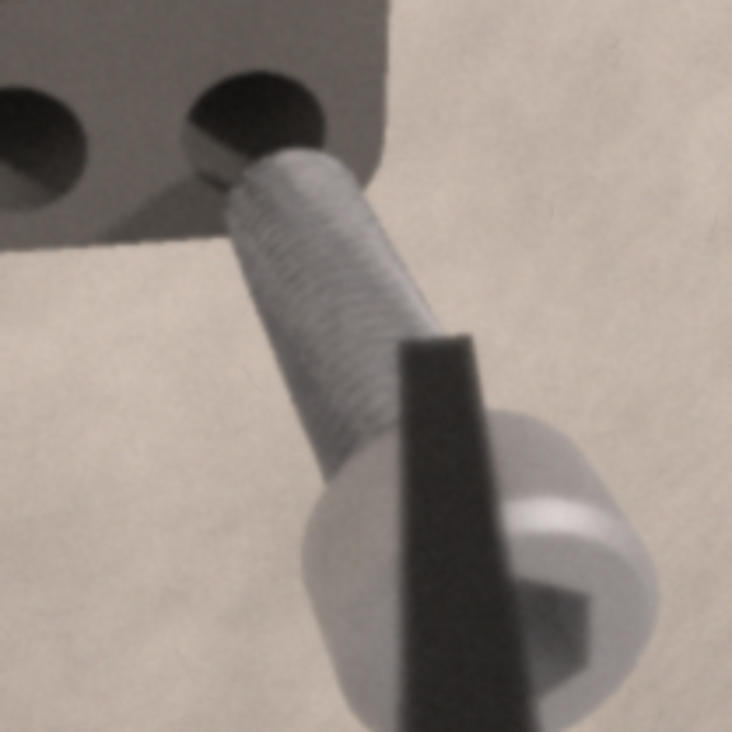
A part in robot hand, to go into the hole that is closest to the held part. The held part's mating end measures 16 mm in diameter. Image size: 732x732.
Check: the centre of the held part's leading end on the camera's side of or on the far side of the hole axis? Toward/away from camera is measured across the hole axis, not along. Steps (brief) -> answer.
Tip at [292, 210], hole at [254, 134]
Gap along the axis ≈ 8.7 mm
Pushed straight in, it lands at [281, 170]
Its miss has a component of 41.3 px away from the camera
Scale that way ≈ 7.2 px/mm
Offset = 41.3 / 7.2 = 5.7 mm
Answer: Far side
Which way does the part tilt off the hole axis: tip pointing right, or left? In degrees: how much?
Left, 4 degrees
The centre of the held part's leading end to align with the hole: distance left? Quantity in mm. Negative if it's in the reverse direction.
1.9
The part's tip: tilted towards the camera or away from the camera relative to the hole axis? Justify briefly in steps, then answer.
If it were straight, the part would be seen about 34° from end-on
It's seen about 27° from end-on
Its rear end leans 34 - 27 = 7° towards the camera, so its tip points away from the camera
Answer: Away
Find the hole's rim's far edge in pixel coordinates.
[270, 193]
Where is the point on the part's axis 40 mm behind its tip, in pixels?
[377, 385]
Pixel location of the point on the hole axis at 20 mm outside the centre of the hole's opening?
[279, 229]
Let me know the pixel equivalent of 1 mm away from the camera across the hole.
7.3
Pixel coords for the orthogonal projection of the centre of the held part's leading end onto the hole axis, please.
[264, 173]
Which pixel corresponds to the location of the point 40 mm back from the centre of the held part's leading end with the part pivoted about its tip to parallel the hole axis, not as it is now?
[358, 437]
